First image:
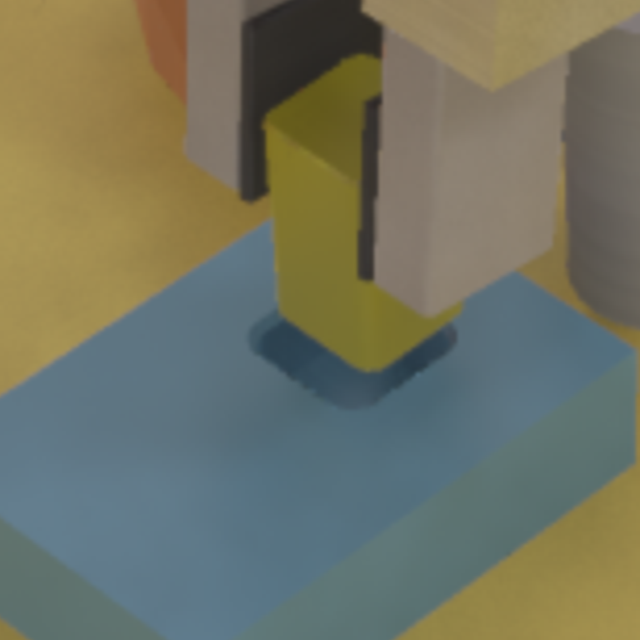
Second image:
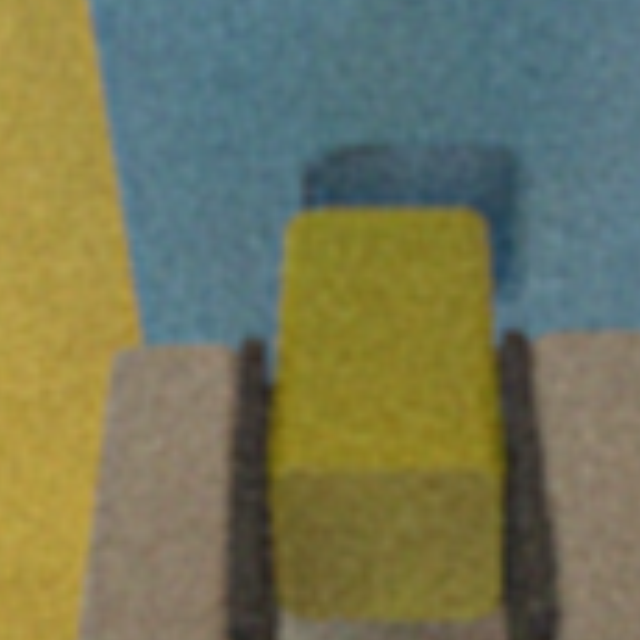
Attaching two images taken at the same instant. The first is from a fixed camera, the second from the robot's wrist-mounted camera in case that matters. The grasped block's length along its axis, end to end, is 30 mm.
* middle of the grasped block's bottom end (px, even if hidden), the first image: (371, 308)
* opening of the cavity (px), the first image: (352, 337)
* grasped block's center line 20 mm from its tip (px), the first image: (364, 183)
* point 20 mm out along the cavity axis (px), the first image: (345, 211)
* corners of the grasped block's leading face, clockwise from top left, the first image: (274, 309), (371, 240), (468, 307), (370, 376)
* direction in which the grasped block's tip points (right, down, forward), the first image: [-0.02, 0.61, 0.79]
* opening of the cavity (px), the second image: (416, 232)
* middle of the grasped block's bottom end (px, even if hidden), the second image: (387, 283)
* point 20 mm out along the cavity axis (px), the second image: (426, 389)
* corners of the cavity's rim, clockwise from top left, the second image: (310, 156), (519, 149), (514, 303), (321, 309)
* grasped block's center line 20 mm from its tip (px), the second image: (387, 447)
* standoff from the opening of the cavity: 6.0 mm
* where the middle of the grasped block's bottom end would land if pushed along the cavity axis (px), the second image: (385, 239)
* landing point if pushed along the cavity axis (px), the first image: (373, 345)
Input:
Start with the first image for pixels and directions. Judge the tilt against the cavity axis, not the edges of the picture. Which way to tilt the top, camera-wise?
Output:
Away from the camera.
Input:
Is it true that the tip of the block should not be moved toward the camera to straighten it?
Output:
No
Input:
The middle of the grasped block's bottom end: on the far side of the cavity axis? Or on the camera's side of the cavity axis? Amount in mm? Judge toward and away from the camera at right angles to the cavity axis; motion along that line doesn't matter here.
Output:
1.6 mm to the camera's side
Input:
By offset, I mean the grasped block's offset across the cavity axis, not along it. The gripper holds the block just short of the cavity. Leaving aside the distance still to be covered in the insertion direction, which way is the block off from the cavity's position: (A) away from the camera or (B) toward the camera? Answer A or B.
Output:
B
